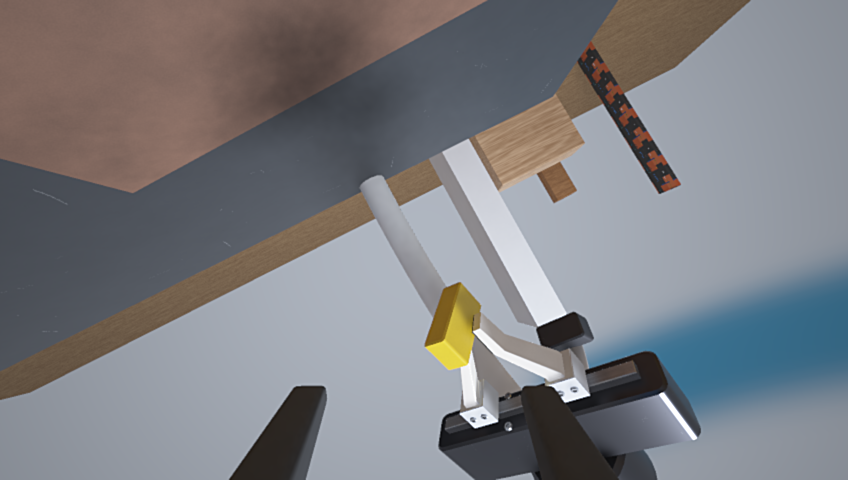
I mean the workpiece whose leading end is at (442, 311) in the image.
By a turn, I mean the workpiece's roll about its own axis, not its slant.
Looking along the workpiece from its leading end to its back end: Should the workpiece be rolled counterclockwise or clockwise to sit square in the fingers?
counterclockwise
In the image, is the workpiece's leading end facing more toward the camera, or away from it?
toward
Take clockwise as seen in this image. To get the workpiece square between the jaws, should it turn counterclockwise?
yes
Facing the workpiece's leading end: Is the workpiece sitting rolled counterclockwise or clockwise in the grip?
clockwise
